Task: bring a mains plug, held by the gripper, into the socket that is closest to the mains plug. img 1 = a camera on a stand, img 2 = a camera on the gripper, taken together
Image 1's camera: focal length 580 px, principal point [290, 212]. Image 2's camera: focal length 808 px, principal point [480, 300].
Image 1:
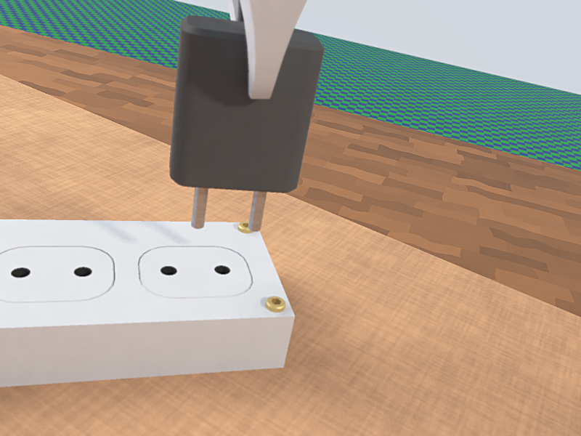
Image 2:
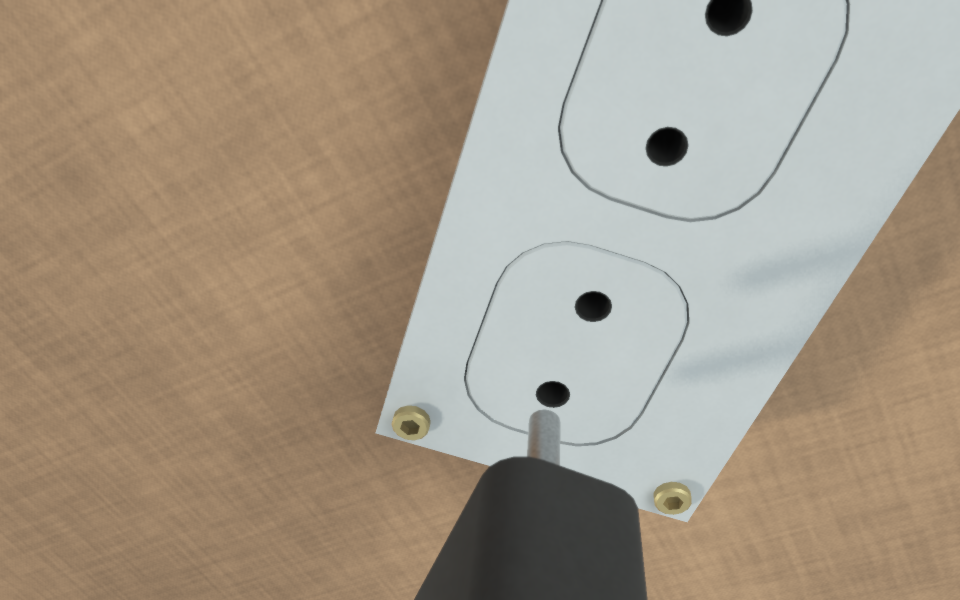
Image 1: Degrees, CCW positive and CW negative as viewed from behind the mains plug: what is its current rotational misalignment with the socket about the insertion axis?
-4.2°
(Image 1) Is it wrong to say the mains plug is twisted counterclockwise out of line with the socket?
Yes
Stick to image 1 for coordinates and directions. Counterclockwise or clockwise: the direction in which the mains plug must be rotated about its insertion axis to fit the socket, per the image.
counterclockwise
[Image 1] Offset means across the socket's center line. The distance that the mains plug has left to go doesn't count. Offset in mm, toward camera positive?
4.1 mm
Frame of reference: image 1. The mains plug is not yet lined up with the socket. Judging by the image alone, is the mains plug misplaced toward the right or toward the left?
Toward the right
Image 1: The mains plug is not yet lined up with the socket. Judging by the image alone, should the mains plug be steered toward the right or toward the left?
Toward the left
